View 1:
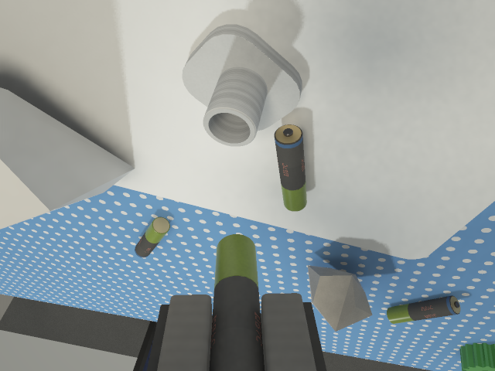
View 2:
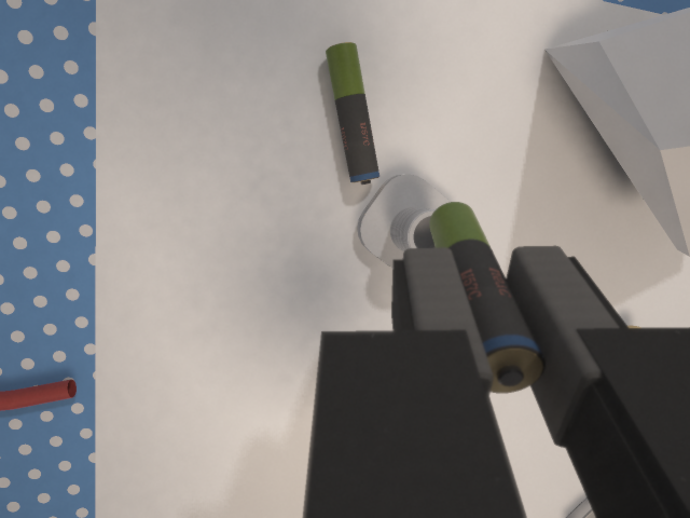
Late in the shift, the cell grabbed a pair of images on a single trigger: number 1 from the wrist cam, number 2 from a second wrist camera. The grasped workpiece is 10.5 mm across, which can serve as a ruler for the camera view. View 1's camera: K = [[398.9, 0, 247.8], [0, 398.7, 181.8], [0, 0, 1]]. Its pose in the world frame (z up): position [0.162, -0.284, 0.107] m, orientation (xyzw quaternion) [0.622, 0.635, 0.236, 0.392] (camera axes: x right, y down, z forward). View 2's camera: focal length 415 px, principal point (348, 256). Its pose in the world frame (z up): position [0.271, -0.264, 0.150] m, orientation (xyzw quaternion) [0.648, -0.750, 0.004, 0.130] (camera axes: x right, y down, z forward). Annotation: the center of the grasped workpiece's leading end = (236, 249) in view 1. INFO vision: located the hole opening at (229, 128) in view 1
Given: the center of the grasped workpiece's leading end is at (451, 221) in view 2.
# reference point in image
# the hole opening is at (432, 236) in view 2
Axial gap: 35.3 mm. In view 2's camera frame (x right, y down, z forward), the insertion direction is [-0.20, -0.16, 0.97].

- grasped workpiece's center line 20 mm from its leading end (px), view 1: (236, 305)
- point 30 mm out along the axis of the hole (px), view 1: (202, 209)
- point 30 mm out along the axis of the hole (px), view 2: (479, 249)
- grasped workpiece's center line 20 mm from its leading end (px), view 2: (471, 272)
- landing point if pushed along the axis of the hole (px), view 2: (402, 212)
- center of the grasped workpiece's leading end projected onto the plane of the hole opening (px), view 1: (260, 151)
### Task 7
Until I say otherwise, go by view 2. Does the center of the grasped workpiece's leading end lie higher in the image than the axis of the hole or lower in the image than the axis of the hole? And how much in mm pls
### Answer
5.1 mm higher
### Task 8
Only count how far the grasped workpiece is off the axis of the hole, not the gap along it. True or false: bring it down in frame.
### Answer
True
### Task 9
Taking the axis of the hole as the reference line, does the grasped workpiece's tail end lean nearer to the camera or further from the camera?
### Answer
nearer
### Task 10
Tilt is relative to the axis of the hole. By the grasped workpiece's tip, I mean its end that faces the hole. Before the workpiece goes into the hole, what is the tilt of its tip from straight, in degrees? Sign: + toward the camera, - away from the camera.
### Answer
-5.9°
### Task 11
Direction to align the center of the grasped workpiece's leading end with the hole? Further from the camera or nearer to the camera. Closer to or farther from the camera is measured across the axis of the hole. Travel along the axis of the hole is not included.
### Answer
further
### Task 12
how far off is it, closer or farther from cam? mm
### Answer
closer, 12.0 mm
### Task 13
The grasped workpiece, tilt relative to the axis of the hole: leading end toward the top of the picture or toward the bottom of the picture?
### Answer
up
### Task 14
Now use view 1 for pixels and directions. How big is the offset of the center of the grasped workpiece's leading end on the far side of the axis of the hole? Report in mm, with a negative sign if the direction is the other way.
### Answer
6.2
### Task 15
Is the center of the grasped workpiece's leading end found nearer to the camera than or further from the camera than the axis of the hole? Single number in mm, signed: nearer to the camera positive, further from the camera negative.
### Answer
-6.2
